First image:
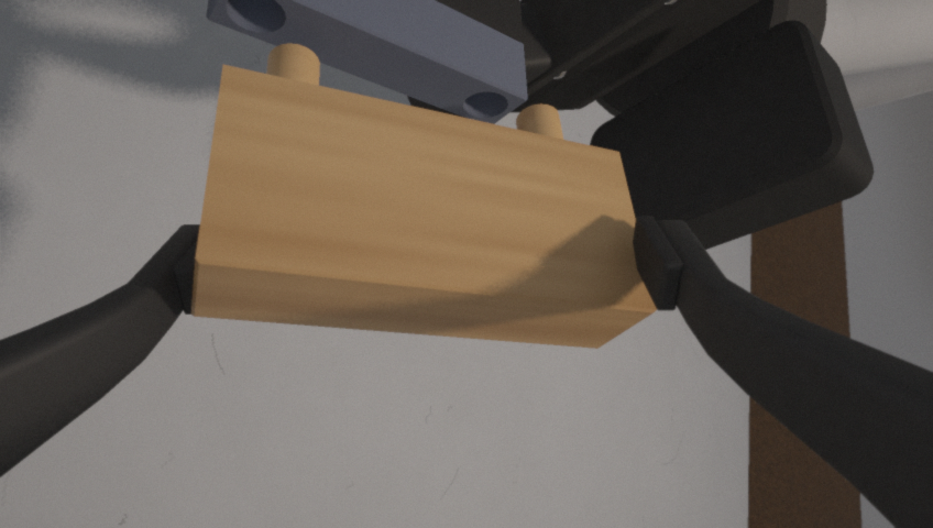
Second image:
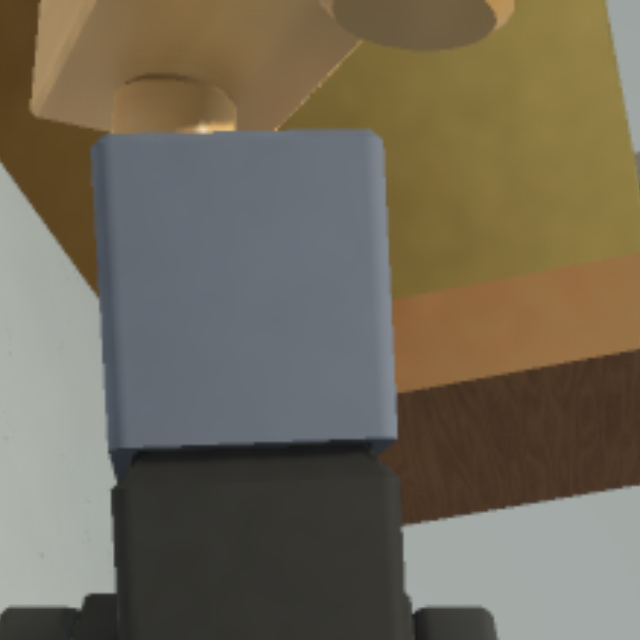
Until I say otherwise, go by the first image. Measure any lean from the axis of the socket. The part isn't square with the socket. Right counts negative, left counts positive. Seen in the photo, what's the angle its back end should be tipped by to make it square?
2°
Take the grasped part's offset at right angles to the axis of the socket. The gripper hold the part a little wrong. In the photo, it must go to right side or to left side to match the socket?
Left side
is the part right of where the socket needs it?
yes
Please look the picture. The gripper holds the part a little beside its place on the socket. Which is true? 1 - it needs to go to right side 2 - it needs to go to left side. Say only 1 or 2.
2
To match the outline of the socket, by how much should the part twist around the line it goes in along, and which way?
Clockwise, 13°.
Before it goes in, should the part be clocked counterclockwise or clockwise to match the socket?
clockwise
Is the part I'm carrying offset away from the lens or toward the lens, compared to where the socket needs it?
It's offset away from the lens.
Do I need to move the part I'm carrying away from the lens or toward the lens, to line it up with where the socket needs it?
I need to move it toward the lens.
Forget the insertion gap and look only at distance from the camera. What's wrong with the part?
Too far from the camera.
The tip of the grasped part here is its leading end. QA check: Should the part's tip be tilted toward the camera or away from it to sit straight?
The tip should be tilted 9° toward the camera.
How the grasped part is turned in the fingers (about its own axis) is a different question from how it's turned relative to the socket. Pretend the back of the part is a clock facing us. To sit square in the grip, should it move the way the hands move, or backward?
It should move backward, 23°.
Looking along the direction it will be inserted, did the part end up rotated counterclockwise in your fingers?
No
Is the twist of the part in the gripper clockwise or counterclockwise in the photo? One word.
clockwise
